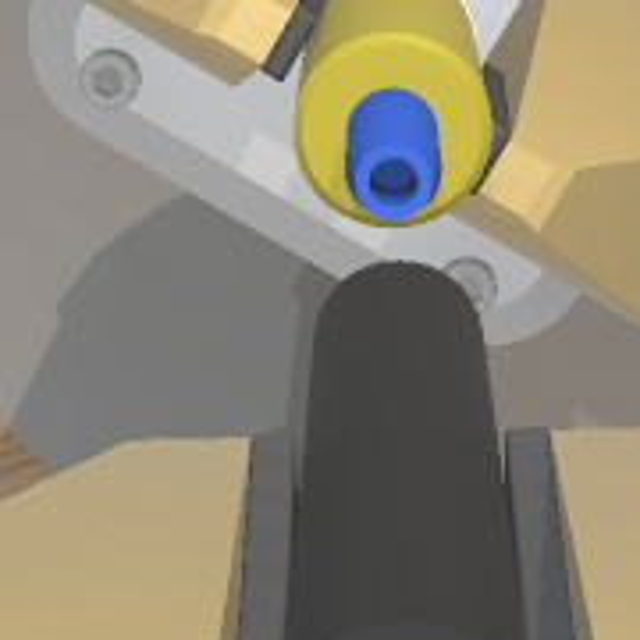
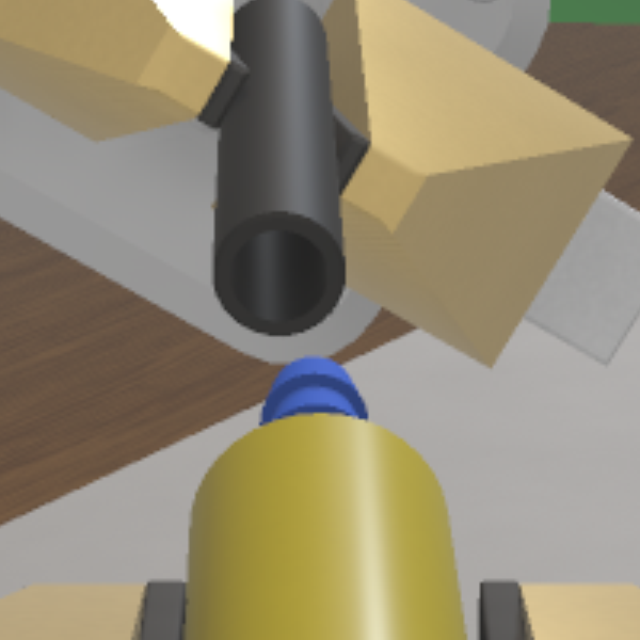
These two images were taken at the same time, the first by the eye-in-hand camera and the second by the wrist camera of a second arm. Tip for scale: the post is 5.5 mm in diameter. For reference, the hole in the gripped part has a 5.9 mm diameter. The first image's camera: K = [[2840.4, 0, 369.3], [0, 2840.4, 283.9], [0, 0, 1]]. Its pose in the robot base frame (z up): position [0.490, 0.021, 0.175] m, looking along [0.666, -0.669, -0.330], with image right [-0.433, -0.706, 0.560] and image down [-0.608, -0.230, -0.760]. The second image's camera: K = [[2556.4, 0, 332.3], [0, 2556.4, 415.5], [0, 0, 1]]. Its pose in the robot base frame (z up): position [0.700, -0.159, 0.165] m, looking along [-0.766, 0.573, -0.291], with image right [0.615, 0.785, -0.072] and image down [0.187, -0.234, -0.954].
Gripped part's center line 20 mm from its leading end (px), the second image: [277, 167]
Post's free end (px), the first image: [393, 182]
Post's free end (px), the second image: [313, 394]
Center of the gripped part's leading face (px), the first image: [398, 341]
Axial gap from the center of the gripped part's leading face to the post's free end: 23 mm
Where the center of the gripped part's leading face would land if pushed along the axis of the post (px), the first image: [395, 235]
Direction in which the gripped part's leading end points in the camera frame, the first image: [0.00, -0.24, 0.97]
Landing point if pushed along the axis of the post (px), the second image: [282, 438]
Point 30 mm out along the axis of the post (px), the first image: [397, 317]
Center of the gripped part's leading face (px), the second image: [279, 276]
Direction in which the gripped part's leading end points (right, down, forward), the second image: [0.03, 0.42, -0.91]
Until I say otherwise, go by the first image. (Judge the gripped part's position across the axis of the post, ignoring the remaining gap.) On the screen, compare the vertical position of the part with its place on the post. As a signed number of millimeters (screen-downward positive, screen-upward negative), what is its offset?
+3 mm
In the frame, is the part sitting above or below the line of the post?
Below
